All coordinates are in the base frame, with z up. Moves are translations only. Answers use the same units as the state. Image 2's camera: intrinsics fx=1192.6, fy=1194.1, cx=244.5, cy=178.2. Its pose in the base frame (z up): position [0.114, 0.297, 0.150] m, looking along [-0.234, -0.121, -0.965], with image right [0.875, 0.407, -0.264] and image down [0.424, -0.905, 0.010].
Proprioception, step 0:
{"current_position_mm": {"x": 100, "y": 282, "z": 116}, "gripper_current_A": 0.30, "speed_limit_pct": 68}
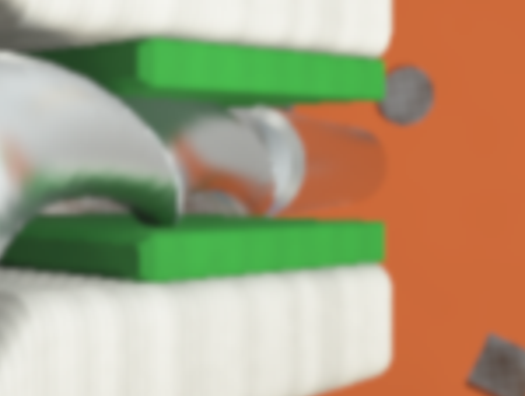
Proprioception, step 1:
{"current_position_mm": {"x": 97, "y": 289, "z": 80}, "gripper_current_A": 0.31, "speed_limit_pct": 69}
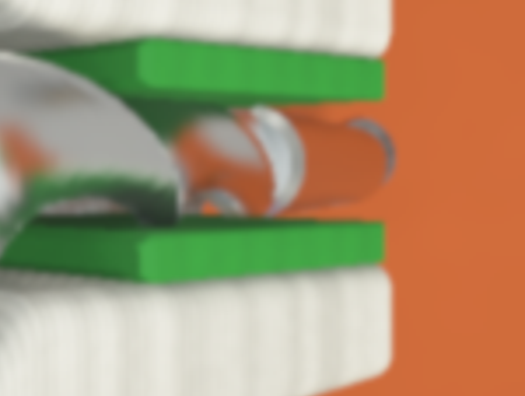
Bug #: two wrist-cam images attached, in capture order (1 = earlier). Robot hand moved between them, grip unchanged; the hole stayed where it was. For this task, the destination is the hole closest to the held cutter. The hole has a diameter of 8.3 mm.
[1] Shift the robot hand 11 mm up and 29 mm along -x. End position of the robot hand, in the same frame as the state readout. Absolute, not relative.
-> {"x": 68, "y": 289, "z": 91}
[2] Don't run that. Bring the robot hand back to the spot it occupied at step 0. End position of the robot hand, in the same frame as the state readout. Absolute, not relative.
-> {"x": 100, "y": 282, "z": 116}
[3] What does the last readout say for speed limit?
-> 69%
